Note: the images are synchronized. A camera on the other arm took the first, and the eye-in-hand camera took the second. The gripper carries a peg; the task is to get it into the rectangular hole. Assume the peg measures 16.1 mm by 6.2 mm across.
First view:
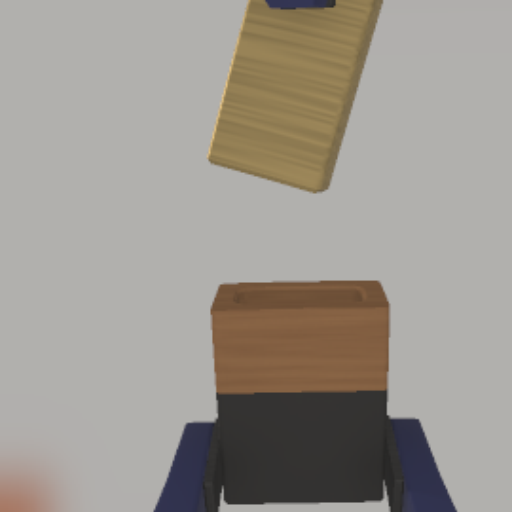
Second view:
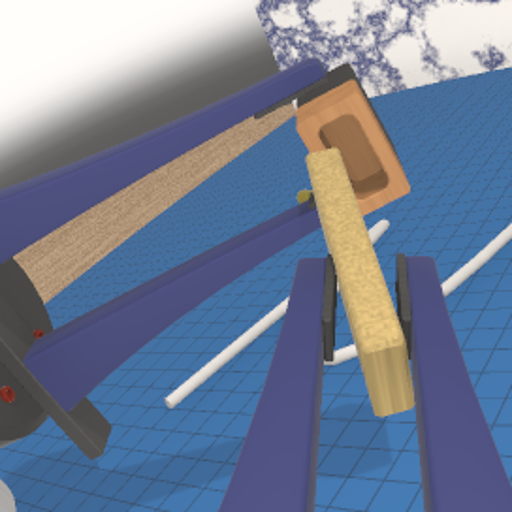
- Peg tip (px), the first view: [266, 177]
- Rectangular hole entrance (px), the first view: [300, 294]
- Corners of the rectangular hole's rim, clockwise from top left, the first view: [238, 288], [360, 285], [365, 301], [234, 303]
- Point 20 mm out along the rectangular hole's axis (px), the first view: [297, 156]
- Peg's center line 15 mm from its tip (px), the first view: [295, 69]
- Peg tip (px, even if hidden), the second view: [328, 184]
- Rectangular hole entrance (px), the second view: [354, 158]
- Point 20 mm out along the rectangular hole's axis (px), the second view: [362, 194]
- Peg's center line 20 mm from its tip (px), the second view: [350, 254]
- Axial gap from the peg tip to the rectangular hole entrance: 18 mm
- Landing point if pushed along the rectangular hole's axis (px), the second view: [325, 153]
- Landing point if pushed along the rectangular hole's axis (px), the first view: [270, 303]

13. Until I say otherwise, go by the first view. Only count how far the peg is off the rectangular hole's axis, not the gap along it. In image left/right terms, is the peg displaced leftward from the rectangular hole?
Yes

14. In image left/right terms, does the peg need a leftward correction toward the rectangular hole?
No

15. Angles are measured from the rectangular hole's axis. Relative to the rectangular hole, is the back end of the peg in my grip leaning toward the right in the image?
Yes

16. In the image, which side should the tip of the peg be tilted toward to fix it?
Right

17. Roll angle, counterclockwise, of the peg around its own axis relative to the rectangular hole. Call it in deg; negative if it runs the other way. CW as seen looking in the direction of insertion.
-17.0

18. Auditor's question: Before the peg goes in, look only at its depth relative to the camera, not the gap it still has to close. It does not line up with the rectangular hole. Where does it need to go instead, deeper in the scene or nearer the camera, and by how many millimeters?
Deeper in the scene, 5 mm

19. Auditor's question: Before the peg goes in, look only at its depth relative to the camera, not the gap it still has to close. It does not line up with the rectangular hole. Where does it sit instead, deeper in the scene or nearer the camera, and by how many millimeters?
Nearer the camera, 5 mm

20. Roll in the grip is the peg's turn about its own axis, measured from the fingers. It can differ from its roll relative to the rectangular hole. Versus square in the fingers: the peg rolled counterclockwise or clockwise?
Counterclockwise

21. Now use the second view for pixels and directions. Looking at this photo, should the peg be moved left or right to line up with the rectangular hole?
It should be moved right.

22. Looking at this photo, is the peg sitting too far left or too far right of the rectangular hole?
It's sitting too far left.
